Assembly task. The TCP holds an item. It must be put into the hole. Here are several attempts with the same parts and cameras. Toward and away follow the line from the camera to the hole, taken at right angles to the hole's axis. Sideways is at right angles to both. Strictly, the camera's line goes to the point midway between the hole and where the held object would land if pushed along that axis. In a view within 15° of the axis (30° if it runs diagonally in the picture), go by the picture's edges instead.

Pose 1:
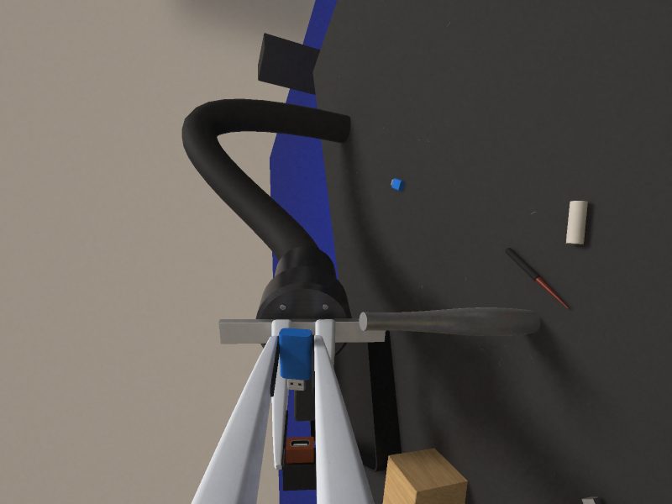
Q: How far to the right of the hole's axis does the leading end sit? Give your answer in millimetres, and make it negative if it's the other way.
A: -1.5
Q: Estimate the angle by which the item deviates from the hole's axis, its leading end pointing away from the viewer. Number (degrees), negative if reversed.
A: -4
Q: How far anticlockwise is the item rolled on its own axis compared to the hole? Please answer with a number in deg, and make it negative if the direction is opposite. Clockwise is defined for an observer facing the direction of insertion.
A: -12
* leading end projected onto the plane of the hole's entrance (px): [296, 440]
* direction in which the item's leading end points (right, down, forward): [-0.01, 0.97, 0.26]

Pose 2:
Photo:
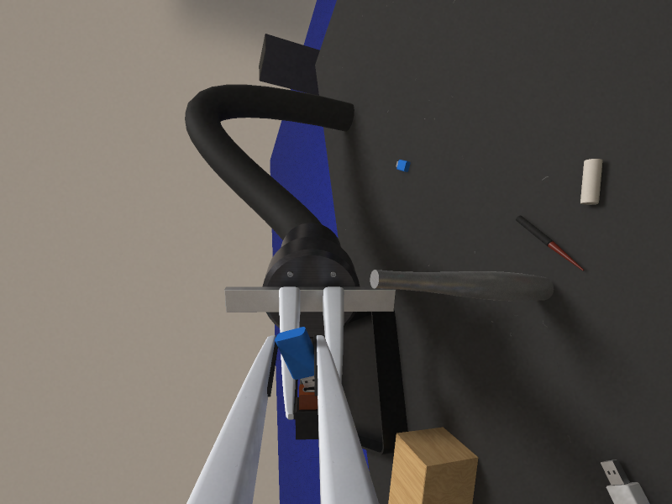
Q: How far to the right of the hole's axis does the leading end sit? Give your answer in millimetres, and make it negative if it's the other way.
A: 0.0
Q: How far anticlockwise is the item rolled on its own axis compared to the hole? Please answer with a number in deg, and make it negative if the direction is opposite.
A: -11
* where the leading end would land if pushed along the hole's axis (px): [313, 389]
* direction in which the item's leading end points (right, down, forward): [0.34, 0.89, 0.30]

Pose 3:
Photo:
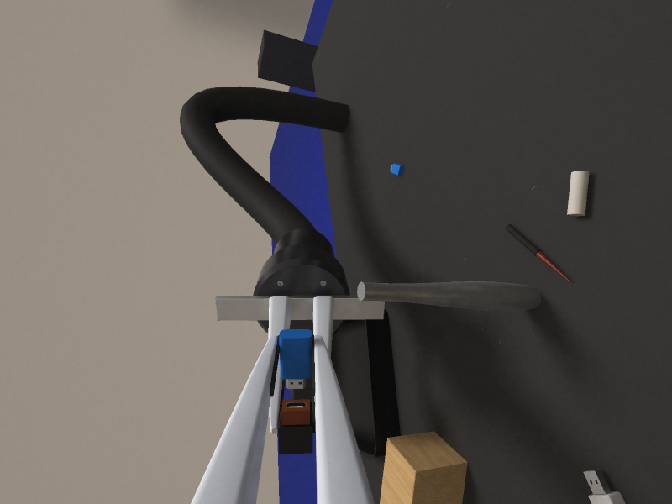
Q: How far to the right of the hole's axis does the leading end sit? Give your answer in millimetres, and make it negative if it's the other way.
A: 0.0
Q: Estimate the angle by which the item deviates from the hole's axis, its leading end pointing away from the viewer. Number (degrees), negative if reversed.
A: 0
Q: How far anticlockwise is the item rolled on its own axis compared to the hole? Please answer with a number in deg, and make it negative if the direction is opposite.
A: 0
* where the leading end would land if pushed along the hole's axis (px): [296, 405]
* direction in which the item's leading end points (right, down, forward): [-0.03, 0.95, 0.31]

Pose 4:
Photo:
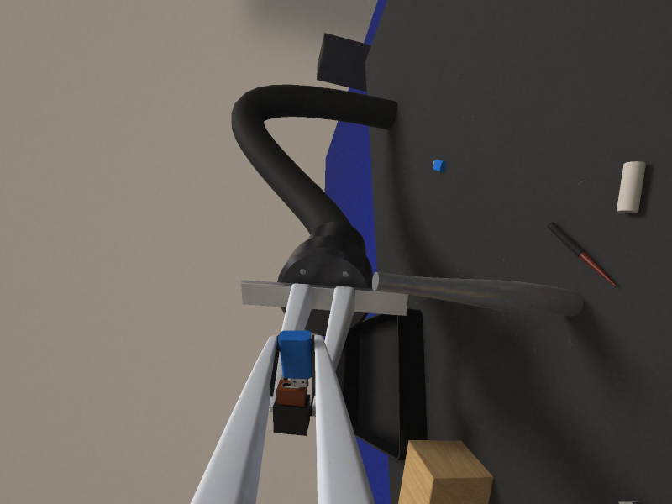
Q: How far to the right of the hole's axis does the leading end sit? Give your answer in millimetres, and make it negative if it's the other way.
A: +3.7
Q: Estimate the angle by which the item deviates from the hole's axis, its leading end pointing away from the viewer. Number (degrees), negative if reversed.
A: +5
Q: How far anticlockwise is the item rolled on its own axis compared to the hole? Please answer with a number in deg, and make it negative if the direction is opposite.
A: +1
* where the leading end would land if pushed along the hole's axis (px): [299, 387]
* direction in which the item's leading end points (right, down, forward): [0.04, 0.92, 0.40]

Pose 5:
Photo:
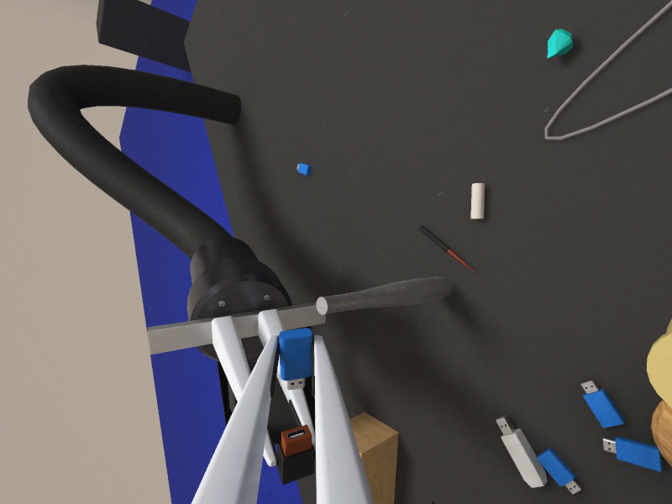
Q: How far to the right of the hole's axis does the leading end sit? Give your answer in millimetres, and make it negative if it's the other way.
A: -1.3
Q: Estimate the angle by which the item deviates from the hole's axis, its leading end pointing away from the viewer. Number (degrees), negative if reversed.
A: -2
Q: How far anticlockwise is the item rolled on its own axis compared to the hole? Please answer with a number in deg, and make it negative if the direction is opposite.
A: -8
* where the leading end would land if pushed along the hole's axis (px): [294, 429]
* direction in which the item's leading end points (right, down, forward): [-0.03, 0.95, 0.31]

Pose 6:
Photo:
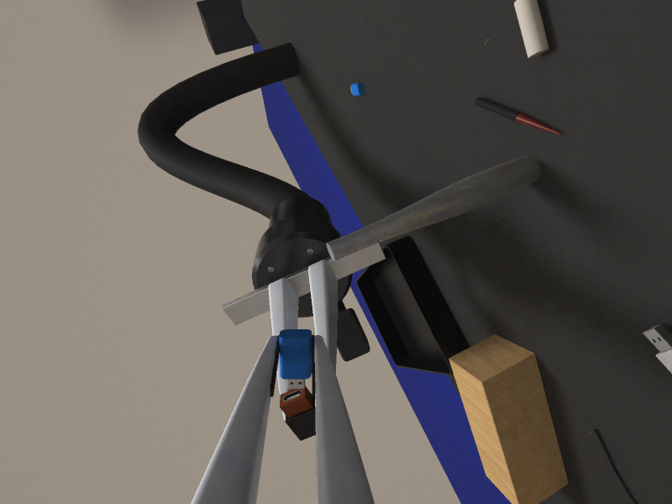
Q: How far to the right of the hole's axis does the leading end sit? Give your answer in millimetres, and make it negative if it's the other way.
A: +3.4
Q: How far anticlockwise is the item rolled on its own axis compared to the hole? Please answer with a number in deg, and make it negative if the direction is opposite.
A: 0
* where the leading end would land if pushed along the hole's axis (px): [299, 392]
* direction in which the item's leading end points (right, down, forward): [-0.03, 0.95, 0.31]

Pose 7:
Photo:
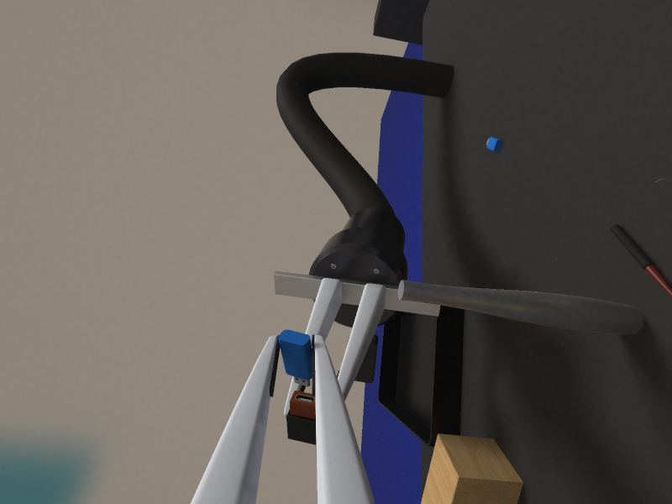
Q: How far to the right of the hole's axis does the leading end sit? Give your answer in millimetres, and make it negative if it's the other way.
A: -0.8
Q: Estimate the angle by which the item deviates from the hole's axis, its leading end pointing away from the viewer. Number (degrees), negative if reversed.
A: +3
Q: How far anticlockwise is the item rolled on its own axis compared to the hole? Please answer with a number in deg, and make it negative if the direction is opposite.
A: -11
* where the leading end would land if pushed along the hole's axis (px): [303, 397]
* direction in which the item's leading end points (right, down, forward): [0.08, 0.88, 0.47]

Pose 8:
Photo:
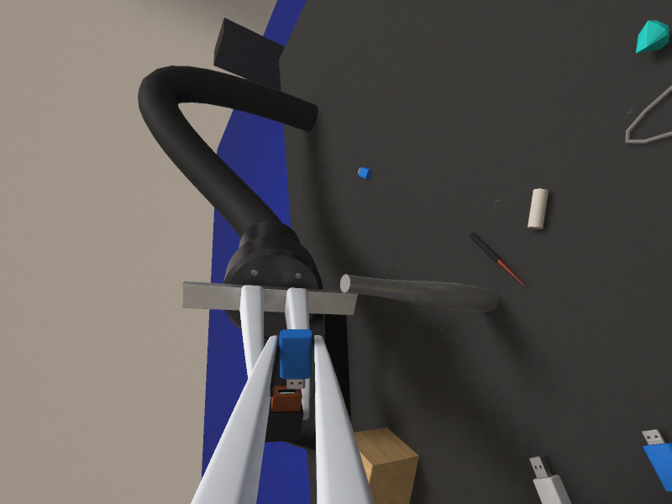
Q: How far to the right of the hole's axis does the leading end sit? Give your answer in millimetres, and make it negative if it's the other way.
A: +3.6
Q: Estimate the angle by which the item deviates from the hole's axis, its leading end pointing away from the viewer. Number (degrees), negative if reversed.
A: +1
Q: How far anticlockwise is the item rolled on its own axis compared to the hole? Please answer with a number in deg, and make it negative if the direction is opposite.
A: -8
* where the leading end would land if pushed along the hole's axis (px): [295, 391]
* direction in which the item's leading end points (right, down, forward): [-0.03, 0.95, 0.31]
